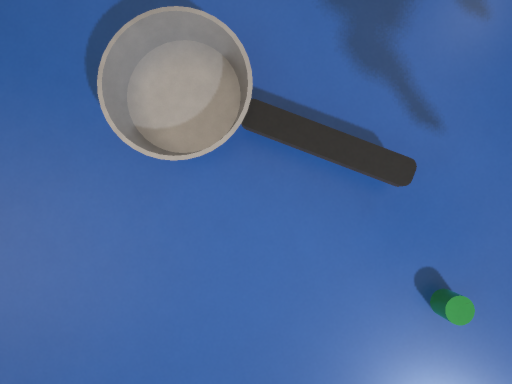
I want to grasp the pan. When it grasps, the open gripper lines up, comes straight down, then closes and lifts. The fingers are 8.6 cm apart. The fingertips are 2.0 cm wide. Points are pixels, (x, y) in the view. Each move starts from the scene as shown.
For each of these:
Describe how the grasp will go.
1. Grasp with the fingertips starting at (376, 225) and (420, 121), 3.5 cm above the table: It swings in the fingers, since they grip too far from its center of mass.
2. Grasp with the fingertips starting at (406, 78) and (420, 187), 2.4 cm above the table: A finger catches its edge, and pushes it aside.
